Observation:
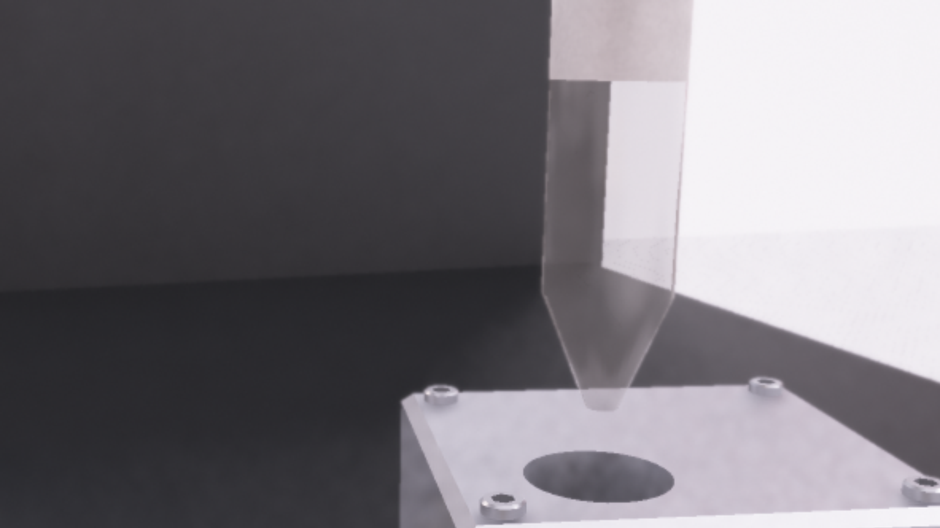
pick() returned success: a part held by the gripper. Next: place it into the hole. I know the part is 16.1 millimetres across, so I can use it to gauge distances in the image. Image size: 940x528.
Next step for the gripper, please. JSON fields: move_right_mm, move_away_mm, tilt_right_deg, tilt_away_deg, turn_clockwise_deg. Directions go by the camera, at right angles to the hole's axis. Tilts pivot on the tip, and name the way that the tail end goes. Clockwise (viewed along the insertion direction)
{"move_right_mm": 0.0, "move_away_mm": 0.0, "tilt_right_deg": 0, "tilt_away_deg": 0, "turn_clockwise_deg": 0}
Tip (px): (601, 406)
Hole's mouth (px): (598, 475)
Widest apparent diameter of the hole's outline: 151 px
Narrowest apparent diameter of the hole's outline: 51 px
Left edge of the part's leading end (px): (585, 405)
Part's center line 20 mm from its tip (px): (609, 248)
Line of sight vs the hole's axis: 70°
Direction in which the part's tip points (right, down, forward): [-0.01, 0.97, 0.23]
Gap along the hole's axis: 9.1 mm
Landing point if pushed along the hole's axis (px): (598, 475)
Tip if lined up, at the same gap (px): (601, 406)
